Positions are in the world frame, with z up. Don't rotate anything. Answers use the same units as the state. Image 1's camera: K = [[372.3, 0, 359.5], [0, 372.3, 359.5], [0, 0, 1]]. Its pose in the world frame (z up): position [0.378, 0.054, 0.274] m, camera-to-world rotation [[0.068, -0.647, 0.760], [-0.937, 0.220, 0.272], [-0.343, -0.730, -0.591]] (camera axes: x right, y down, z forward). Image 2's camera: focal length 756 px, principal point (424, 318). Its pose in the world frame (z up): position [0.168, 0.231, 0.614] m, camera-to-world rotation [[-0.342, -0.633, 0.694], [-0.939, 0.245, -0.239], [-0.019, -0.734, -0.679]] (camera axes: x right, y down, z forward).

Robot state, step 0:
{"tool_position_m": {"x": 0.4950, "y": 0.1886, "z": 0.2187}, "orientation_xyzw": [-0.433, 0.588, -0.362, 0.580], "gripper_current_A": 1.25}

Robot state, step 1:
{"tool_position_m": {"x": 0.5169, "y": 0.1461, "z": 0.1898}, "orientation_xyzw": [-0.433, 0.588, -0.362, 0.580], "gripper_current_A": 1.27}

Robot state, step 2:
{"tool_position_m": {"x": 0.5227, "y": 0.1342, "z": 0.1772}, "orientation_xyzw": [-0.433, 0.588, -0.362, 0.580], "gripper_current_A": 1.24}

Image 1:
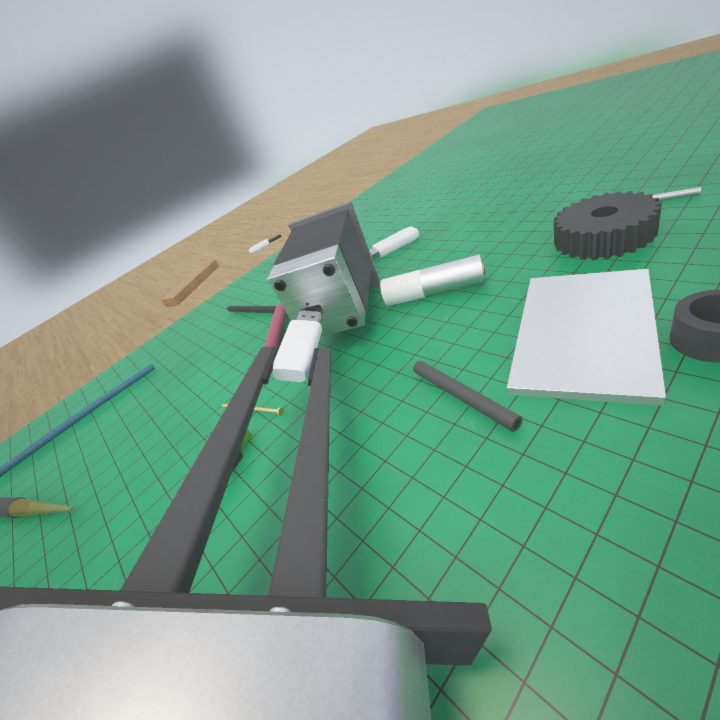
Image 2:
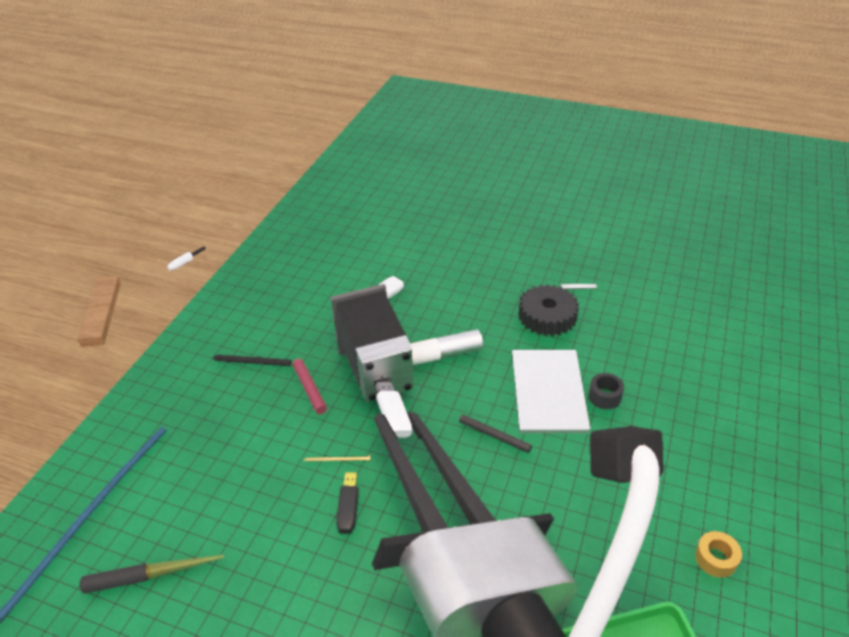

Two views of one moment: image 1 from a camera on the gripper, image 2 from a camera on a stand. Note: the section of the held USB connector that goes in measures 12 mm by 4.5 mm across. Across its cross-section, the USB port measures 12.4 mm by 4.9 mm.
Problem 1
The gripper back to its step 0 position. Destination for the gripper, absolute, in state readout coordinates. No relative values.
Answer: {"x": 0.4950, "y": 0.1886, "z": 0.2187}
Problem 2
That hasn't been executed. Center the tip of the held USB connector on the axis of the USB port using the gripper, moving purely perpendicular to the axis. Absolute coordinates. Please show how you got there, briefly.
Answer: Now at {"x": 0.5227, "y": 0.1342, "z": 0.1772}
Move by {"x": 0.0000, "y": 0.0000, "z": 0.0001}
x: 0.5227 + 0.0000 = 0.5227
y: 0.1342 + 0.0000 = 0.1342
z: 0.1772 + 0.0001 = 0.1773
Answer: {"x": 0.5227, "y": 0.1342, "z": 0.1773}
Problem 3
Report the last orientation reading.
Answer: [-0.433, 0.588, -0.362, 0.580]
